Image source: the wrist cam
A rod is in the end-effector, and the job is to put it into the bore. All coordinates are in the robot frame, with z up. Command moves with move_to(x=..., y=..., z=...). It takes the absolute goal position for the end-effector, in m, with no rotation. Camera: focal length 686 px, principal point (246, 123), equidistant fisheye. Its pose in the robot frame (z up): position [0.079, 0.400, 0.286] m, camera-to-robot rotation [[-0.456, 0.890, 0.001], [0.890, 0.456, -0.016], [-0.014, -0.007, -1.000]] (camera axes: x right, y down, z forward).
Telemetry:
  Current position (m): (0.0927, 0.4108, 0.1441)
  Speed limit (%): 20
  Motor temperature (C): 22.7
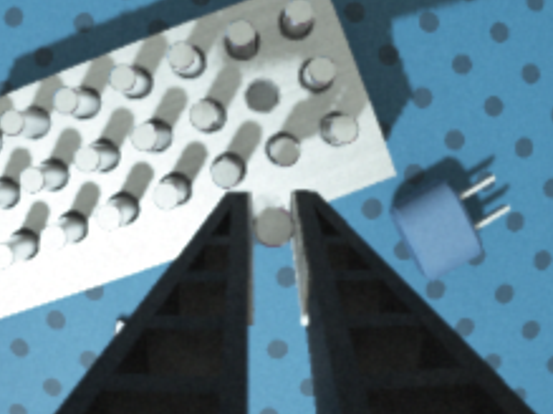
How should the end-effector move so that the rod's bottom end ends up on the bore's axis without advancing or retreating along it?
move_to(x=0.0674, y=0.3968, z=0.1441)
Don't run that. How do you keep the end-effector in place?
move_to(x=0.0927, y=0.4108, z=0.1441)
